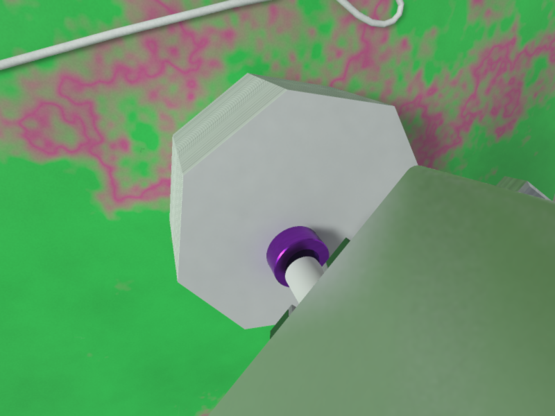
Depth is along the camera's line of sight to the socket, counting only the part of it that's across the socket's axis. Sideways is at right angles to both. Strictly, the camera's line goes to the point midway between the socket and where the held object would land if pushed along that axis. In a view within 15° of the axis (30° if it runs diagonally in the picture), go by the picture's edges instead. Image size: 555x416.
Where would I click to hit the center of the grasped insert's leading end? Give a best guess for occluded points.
(302, 271)
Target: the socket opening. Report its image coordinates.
(302, 264)
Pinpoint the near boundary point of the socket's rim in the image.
(295, 253)
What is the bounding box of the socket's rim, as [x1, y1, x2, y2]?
[285, 249, 319, 279]
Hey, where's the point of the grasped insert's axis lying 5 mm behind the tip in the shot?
(307, 279)
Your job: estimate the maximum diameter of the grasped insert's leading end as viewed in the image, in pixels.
37
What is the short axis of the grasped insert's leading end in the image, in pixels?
26
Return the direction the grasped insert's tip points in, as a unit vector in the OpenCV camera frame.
[-0.34, -0.45, 0.82]
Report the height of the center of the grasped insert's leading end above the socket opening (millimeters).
3.7
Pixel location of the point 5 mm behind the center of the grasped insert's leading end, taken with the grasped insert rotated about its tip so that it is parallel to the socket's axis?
(307, 279)
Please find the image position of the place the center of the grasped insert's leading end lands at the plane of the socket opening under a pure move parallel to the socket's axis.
(298, 266)
